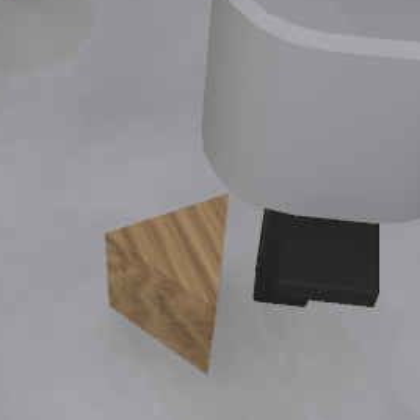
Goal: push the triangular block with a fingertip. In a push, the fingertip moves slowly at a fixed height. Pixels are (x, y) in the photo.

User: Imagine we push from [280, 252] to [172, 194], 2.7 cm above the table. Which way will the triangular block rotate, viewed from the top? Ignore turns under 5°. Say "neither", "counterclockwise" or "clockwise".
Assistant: counterclockwise
